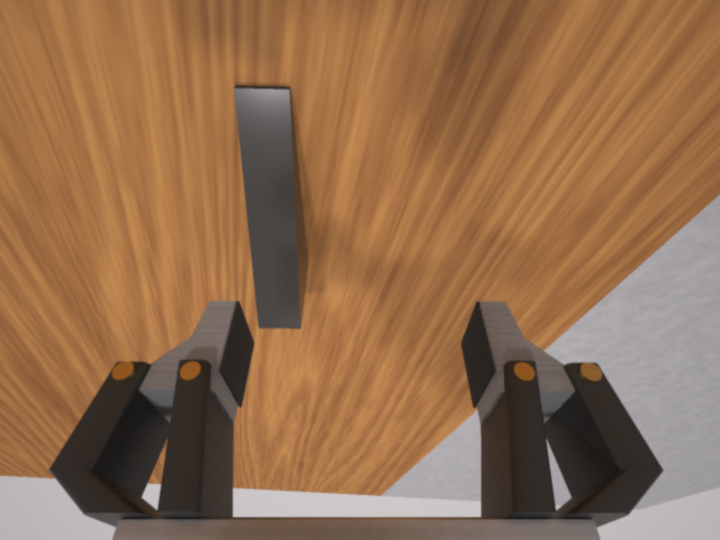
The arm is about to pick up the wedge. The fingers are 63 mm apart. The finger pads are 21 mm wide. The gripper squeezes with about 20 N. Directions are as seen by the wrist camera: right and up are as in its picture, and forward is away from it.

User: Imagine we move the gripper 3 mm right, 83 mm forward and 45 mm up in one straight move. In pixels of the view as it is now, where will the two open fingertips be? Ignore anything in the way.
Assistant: [300, 208] and [427, 209]

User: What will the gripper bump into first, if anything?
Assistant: The wedge

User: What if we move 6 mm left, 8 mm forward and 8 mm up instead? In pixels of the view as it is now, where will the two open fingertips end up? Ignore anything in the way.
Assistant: [234, 295] and [440, 295]

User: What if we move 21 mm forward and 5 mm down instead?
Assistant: [264, 328] and [451, 329]

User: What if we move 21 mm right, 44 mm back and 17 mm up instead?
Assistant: [298, 256] and [656, 258]

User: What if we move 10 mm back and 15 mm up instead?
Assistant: [236, 271] and [478, 272]
